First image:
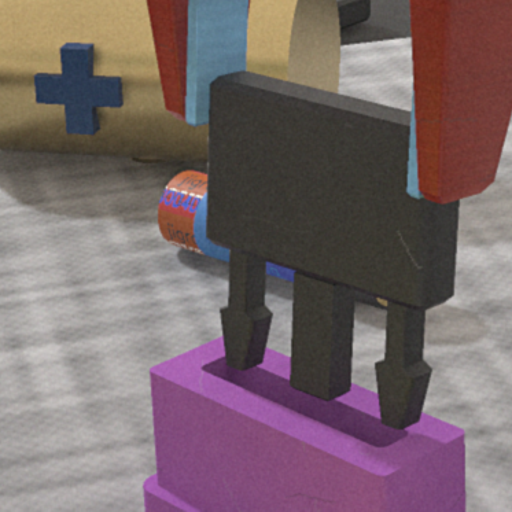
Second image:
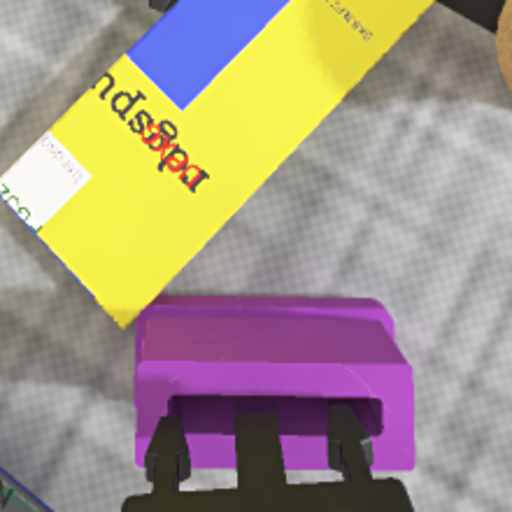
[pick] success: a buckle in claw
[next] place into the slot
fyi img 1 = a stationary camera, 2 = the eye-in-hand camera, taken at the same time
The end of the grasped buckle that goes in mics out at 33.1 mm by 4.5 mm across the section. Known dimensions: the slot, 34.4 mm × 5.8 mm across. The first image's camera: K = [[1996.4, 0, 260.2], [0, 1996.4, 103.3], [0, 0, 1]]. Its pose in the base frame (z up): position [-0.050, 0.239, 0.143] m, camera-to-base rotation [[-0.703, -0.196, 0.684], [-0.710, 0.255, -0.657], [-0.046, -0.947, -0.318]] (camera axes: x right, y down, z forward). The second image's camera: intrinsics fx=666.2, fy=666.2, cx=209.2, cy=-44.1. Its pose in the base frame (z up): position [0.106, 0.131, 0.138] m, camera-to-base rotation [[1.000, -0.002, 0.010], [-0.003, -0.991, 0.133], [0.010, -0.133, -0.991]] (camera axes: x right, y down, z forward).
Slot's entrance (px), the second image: [275, 415]
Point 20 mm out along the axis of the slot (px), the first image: [294, 258]

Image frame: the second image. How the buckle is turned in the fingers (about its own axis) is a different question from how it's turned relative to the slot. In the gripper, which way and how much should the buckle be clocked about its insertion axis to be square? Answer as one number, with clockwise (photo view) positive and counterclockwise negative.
5°

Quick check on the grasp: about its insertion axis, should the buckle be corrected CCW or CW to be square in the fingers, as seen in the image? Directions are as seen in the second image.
CW
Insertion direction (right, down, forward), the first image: [0.05, 0.95, 0.32]
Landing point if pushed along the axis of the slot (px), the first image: [320, 406]
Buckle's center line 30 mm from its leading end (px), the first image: [329, 170]
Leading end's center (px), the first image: [320, 391]
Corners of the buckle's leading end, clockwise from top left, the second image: [159, 416], [349, 403], [351, 433], [160, 445]

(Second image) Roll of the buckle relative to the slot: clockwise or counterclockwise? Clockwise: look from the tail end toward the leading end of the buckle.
Counterclockwise

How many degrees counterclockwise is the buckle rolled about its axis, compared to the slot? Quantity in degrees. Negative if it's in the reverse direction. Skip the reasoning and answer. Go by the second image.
+5
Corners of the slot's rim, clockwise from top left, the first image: [197, 368], [228, 354], [412, 432], [381, 449]
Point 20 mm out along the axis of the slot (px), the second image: [292, 500]
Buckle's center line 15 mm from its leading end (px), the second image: [263, 500]
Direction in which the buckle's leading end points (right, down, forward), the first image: [-0.03, 0.97, 0.26]
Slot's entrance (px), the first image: [300, 399]
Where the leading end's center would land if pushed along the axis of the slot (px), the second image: [254, 417]
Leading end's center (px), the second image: [255, 424]

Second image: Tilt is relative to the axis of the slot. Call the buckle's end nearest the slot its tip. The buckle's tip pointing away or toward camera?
toward

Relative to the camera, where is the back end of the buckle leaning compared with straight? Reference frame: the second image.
Away from the camera
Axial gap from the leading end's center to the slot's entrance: 2.1 mm

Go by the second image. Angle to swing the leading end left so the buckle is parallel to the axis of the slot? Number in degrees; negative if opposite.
+1
